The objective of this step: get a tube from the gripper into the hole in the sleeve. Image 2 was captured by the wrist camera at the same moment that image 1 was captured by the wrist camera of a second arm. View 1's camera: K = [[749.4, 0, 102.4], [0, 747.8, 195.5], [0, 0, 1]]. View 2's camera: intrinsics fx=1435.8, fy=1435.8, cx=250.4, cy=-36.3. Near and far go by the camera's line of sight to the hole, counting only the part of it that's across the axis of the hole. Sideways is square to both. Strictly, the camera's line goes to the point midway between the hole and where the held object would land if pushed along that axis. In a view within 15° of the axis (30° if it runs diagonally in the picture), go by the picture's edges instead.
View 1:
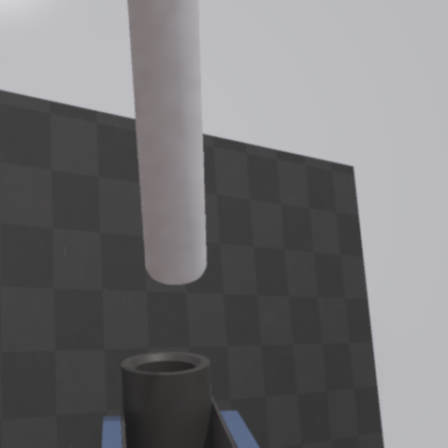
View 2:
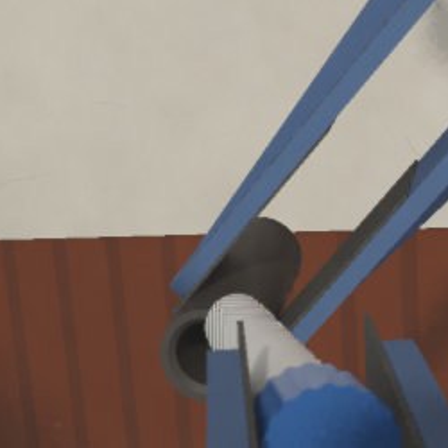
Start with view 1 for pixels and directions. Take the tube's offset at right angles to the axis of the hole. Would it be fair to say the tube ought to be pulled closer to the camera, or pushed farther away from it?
pushed
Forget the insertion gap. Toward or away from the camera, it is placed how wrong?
Too much toward the camera
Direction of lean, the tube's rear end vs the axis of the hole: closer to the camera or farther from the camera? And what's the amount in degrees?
Closer, 23.0°
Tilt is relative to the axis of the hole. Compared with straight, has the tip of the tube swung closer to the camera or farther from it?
farther
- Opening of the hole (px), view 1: (165, 362)
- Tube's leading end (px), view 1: (176, 270)
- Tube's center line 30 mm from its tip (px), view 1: (166, 75)
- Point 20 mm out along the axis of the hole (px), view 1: (159, 246)
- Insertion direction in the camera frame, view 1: [0.05, 1.00, 0.03]
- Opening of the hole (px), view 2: (207, 356)
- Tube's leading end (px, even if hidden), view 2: (237, 326)
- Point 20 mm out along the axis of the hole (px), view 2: (175, 414)
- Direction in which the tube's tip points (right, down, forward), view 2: [-0.09, 0.14, 0.99]
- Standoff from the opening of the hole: 17.8 mm
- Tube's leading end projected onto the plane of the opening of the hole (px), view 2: (260, 280)
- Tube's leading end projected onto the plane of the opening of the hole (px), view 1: (181, 388)
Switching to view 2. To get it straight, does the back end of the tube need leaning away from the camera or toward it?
Away from the camera
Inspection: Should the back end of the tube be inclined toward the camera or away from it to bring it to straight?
The back end should be inclined 22.2° away from the camera.
